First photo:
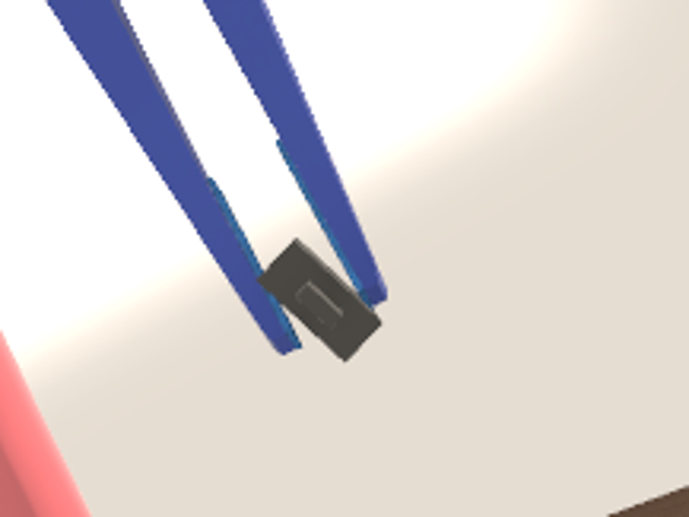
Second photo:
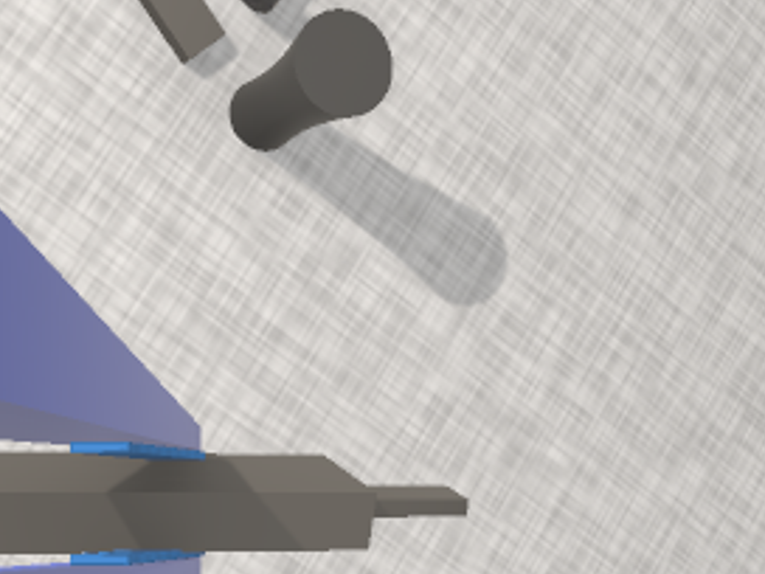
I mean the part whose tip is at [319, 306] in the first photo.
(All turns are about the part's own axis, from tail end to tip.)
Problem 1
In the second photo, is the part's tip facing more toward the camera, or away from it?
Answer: Away

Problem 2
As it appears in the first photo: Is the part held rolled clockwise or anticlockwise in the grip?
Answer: Anticlockwise
